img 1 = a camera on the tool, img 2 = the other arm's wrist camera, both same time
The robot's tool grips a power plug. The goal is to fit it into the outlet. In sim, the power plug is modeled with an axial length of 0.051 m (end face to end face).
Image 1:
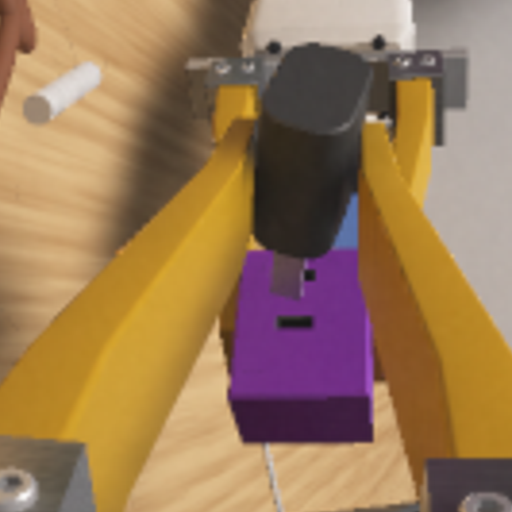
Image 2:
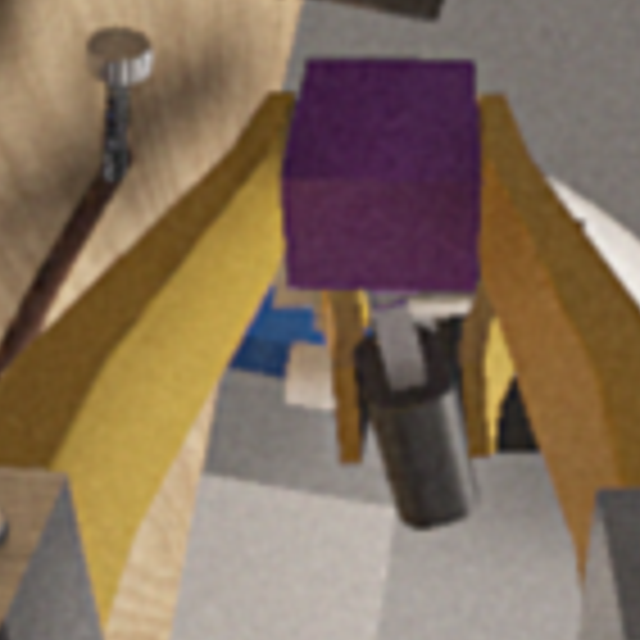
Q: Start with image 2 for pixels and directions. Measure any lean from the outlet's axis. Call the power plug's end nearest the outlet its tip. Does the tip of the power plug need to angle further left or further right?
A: Further right

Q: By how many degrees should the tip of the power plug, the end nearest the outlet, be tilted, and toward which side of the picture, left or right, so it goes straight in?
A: 10° to the right

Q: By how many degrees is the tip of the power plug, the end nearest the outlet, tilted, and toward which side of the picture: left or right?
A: 10° to the left

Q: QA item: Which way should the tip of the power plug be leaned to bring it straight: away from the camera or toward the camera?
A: The tip should be leaned 2° toward the camera.

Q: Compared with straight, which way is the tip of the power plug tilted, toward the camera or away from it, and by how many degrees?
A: Away from the camera, 2°
